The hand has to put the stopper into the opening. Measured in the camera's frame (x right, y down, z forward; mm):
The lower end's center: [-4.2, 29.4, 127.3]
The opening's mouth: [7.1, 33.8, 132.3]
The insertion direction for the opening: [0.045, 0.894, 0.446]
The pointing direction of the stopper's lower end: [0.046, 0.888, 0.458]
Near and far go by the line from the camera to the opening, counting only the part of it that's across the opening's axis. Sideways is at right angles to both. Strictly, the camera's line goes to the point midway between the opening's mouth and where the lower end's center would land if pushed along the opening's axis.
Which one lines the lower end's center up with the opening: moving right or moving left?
right
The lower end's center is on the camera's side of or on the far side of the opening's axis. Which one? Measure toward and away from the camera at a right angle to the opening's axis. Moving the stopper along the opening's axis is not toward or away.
camera's side
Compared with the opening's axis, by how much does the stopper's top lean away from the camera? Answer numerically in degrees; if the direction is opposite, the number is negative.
-0.8
